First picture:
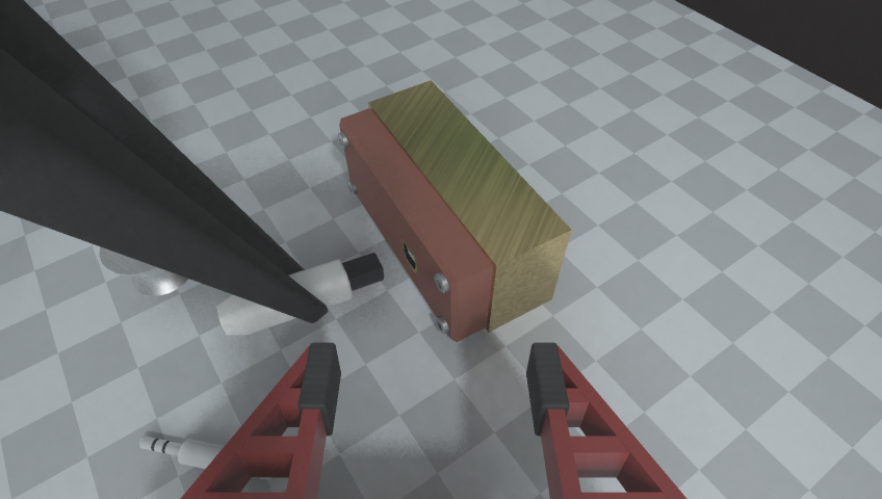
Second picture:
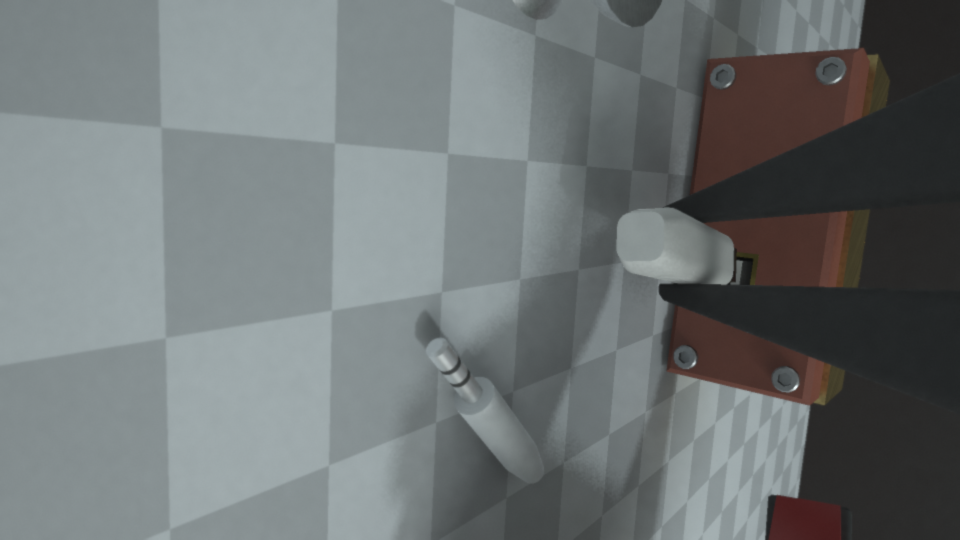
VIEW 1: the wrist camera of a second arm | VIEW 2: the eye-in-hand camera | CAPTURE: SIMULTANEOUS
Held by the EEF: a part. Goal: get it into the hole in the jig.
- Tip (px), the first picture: [380, 267]
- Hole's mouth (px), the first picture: [409, 257]
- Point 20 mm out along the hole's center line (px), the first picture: [356, 281]
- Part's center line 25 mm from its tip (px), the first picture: [308, 291]
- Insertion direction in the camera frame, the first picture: [0.87, -0.40, 0.28]
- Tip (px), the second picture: [720, 265]
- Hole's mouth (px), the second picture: [735, 273]
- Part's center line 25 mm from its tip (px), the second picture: [689, 254]
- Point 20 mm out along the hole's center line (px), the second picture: [709, 273]
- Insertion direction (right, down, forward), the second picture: [0.62, 0.00, 0.79]
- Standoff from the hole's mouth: 10 mm
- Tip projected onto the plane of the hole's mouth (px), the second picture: [733, 265]
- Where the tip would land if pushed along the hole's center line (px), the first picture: [407, 254]
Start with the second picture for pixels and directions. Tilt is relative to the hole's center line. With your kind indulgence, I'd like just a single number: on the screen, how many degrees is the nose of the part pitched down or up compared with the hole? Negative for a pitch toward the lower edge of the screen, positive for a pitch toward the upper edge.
-5°
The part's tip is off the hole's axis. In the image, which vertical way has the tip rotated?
Down
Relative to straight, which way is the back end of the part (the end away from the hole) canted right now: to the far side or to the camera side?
Camera side
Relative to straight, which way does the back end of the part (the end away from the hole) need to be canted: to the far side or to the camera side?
Far side
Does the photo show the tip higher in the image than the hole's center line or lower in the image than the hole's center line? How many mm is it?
Higher, 2 mm
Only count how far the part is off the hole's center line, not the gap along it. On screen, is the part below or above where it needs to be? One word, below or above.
above
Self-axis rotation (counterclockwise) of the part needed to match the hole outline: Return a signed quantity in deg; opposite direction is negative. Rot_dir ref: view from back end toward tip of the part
-8
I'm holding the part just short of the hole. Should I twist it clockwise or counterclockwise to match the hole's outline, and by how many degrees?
Clockwise, 8 degrees.
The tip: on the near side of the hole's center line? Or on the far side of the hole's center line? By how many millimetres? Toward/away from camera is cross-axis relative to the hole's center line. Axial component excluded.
0 mm
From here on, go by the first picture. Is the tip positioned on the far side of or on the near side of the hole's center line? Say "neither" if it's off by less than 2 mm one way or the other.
neither
